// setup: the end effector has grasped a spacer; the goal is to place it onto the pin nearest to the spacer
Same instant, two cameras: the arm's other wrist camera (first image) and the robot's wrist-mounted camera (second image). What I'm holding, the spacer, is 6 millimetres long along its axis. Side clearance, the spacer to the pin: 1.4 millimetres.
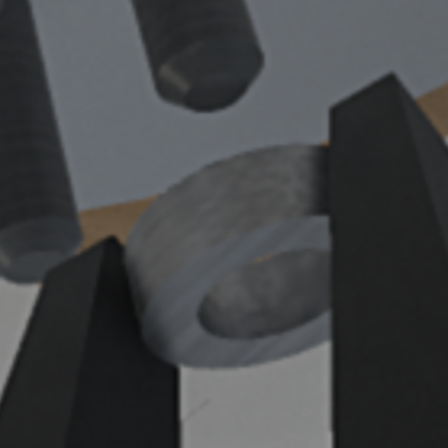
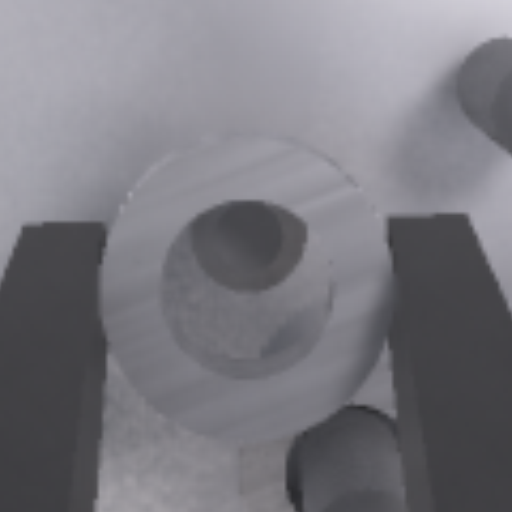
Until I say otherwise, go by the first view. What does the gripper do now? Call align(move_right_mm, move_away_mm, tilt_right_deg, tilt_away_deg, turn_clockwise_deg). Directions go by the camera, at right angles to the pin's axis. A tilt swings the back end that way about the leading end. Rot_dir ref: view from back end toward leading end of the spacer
align(0.1, 0.7, 0, 0, 0)
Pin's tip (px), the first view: (215, 92)
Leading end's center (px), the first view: (253, 221)
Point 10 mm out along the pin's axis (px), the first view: (247, 198)
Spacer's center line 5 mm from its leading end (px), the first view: (271, 279)
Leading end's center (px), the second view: (247, 272)
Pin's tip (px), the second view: (248, 236)
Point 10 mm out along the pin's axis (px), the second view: (249, 257)
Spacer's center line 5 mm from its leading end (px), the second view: (247, 285)
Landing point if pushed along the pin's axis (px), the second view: (246, 245)
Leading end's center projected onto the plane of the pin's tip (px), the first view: (213, 88)
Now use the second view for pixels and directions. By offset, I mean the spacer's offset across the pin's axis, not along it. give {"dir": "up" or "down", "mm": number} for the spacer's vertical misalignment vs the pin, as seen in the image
{"dir": "down", "mm": 0.7}
